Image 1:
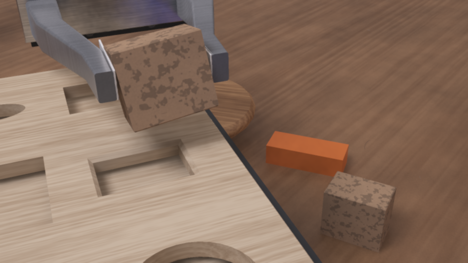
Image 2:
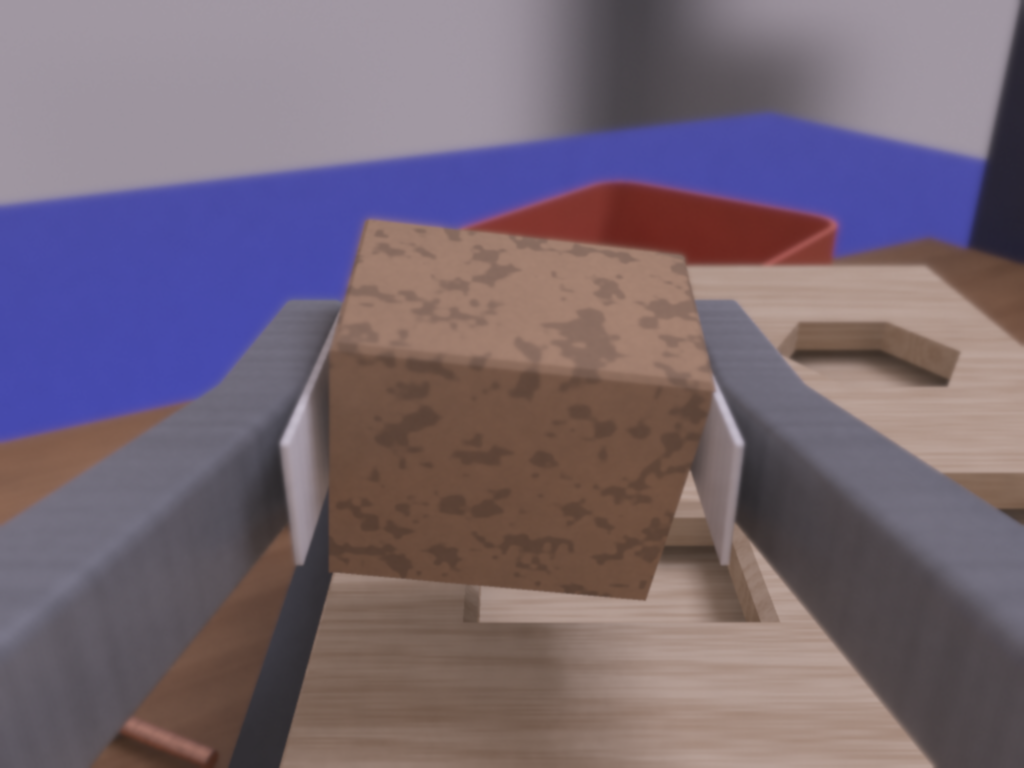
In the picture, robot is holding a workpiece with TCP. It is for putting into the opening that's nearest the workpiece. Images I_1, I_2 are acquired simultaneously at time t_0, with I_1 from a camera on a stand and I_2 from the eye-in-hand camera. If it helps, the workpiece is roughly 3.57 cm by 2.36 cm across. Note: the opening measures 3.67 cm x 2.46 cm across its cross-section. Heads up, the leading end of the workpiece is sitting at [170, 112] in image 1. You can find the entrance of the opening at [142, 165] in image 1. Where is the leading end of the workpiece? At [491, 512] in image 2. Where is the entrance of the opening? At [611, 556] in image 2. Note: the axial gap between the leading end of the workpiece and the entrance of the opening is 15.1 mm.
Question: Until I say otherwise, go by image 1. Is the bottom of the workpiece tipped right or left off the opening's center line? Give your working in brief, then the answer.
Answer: Bottom at [170, 112]
30 mm back along its center line: [151, 42]
If it were straight, that would be at [165, 45]
The difference has a component of 12.7 px left
At about 2.56 px/mm, that's 12.7 / 2.56 = 5.0 mm
Its back end leans asin(5.0 / 30) = 10° that way, so its bottom points right
Final answer: right

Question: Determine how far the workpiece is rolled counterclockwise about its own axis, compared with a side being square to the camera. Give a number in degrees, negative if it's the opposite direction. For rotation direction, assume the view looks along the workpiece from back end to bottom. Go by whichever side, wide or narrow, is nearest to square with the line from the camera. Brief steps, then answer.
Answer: Across its bottom, its midline runs from [131, 125] to [209, 100]
Square to the camera, that would run from [130, 123] to [210, 101]
So it's rolled about 9° counterclockwise
Final answer: 9

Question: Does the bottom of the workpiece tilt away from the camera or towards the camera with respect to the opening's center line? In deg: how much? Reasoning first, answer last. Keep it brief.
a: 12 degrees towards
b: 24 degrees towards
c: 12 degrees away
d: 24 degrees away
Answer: If it were straight, the workpiece would be seen about 61° from end-on
It's seen about 73° from end-on
Its back end leans 73 - 61 = 12° away from the camera, so its bottom points towards the camera
Final answer: a

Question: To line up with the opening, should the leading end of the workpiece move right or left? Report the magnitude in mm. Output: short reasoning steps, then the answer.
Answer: Bottom at [170, 112], opening at [142, 165]
Gap along the axis ≈ 15.1 mm
Pushed straight in, it lands at [173, 142]
Its miss has a component of 33.2 px right
Scale that way ≈ 2.41 px/mm
Offset = 33.2 / 2.41 = 13.8 mm
Final answer: left, 13.8 mm

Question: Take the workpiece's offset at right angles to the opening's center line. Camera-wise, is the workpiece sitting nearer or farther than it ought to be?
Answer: farther

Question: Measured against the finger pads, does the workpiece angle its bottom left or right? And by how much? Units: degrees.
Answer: right, 7 degrees

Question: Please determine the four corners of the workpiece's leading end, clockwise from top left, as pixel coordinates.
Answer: [126, 118], [201, 94], [217, 106], [135, 132]

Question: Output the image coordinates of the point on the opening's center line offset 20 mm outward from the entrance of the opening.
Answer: [137, 123]

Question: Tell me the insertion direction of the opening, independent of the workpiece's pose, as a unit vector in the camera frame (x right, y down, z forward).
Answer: [0.01, 0.86, 0.52]

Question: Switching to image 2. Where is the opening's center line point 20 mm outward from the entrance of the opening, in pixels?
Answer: [618, 430]

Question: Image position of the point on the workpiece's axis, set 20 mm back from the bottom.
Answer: [511, 387]

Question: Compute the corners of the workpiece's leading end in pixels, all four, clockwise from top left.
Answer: [362, 436], [624, 462], [639, 599], [334, 571]

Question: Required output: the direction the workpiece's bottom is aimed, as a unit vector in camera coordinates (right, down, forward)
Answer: [-0.12, 0.77, 0.63]

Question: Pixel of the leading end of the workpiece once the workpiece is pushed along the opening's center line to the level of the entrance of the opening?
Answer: [492, 611]
